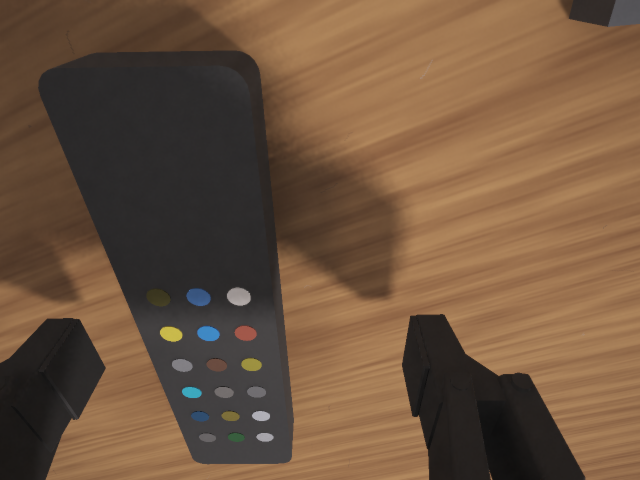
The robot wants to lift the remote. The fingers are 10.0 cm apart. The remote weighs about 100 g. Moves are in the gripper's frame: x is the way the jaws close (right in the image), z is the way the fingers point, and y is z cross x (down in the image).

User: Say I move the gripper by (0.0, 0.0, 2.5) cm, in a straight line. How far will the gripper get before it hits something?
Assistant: About 2.1 cm

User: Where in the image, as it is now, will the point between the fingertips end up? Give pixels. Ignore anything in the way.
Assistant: (259, 288)
